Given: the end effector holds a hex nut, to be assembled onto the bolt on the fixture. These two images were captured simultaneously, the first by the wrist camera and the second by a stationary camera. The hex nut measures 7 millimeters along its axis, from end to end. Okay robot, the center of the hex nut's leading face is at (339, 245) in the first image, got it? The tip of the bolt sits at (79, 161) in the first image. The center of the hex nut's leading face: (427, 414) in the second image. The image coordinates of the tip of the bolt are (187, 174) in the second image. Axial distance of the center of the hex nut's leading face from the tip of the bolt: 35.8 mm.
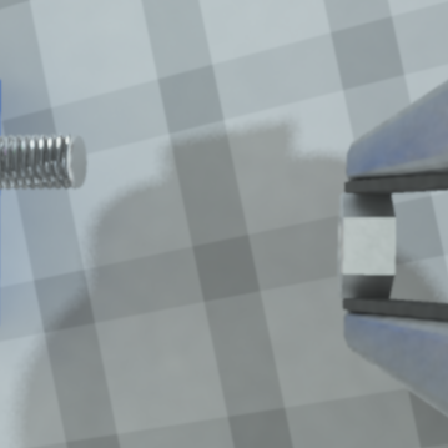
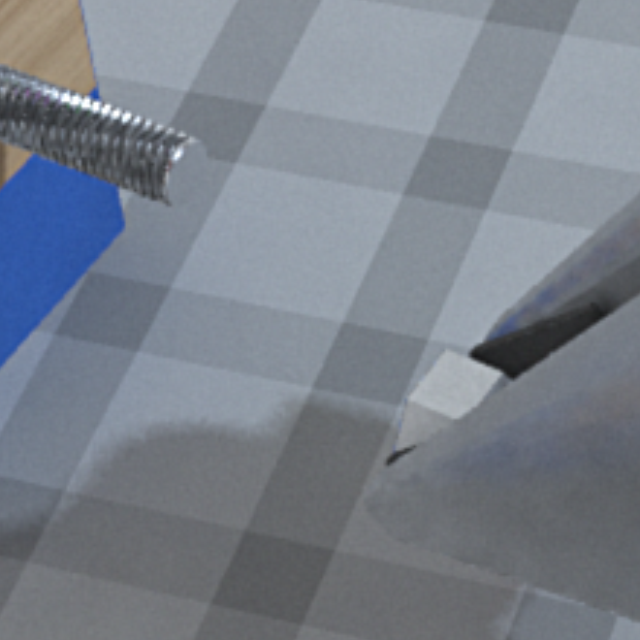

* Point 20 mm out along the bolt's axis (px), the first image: (220, 158)
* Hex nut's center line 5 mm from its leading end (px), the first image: (376, 246)
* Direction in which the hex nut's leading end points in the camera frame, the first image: [-0.97, -0.01, 0.22]
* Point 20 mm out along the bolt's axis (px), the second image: (348, 236)
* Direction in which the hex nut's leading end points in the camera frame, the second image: [-0.86, -0.35, 0.38]
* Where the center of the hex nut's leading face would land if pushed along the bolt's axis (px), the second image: (135, 295)
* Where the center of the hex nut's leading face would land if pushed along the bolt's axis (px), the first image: (93, 243)

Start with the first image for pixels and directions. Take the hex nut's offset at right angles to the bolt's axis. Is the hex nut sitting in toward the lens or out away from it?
out

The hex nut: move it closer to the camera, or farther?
Closer
